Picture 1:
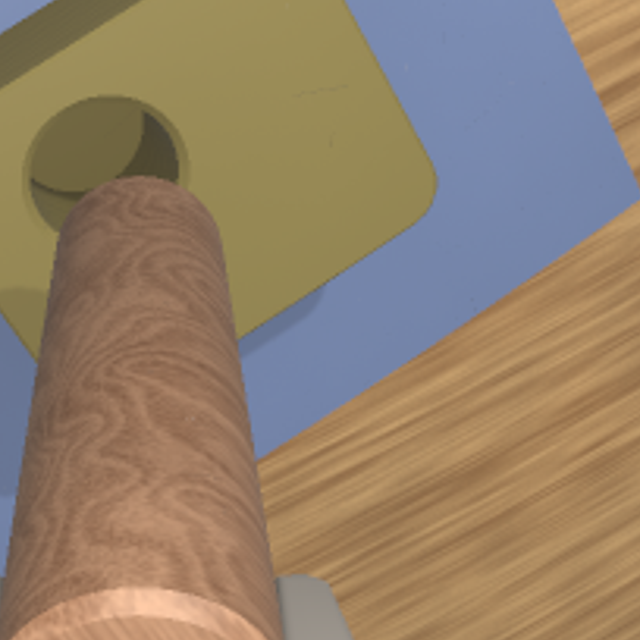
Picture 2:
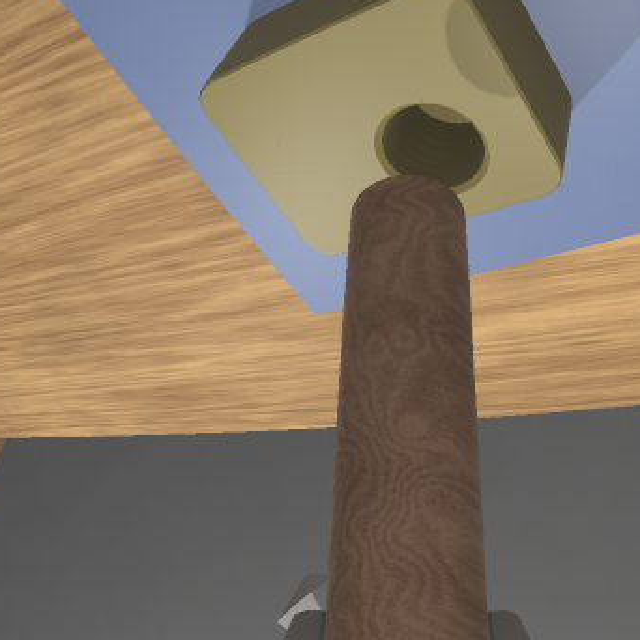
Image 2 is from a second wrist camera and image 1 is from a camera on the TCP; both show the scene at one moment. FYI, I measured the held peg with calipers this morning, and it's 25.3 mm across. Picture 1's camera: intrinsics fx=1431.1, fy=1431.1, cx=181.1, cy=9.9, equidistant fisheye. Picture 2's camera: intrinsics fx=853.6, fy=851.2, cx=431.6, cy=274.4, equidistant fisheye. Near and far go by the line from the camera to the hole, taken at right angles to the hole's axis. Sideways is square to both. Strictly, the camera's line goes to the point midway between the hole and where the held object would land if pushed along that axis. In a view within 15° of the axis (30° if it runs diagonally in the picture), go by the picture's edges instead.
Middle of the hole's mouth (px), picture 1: (106, 178)
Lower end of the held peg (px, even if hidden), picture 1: (139, 251)
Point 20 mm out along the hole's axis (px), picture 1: (130, 217)
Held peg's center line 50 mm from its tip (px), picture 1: (139, 396)
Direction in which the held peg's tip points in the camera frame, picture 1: [-0.03, -0.19, 0.98]
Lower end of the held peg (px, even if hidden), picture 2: (408, 213)
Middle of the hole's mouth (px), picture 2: (431, 151)
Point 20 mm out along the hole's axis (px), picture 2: (414, 202)
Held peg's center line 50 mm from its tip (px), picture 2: (407, 400)
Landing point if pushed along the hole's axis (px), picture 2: (432, 142)
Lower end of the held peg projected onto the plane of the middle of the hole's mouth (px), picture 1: (106, 194)
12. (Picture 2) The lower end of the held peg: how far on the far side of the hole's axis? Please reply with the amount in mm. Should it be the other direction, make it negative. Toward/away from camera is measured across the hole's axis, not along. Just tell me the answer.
-3
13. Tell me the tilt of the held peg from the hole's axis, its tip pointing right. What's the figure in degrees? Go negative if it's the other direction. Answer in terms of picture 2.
-12
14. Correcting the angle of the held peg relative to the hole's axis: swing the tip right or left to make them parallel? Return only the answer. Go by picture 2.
Right
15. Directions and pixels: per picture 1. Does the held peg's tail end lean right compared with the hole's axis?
No
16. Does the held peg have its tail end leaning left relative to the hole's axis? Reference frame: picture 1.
Yes
